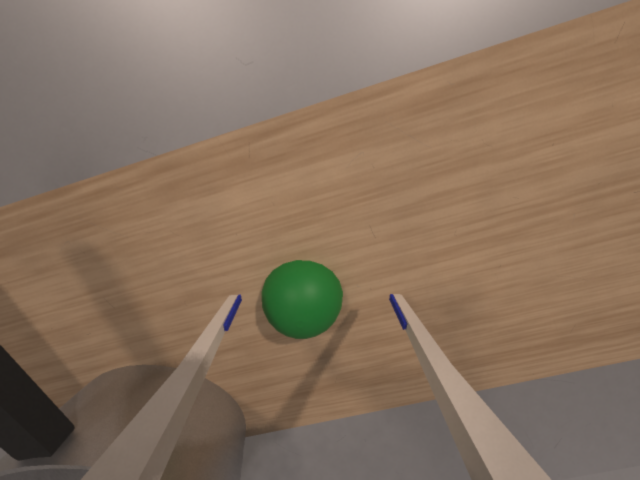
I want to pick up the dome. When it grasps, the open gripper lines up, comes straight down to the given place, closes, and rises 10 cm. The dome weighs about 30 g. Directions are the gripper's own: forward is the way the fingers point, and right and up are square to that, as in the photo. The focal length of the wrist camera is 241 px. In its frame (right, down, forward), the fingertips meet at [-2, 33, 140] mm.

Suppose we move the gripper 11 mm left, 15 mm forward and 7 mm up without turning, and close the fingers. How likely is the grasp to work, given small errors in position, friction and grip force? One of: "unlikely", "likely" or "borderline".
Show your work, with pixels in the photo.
Open fingertips: [229, 274] and [366, 273]
Their height above the table: 13 mm
Way in: clear.
The fingers overlap it by 4 mm from their tips.
They only catch its edge, so the first finger pushes it aside.
Answer: unlikely

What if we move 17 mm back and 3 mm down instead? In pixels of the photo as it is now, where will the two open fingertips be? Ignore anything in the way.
[233, 321] and [397, 320]

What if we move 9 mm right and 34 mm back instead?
[240, 342] and [429, 341]

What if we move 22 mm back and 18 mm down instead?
[233, 351] and [397, 350]

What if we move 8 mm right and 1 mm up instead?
[254, 295] and [402, 294]

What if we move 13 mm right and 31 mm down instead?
[268, 337] and [403, 336]
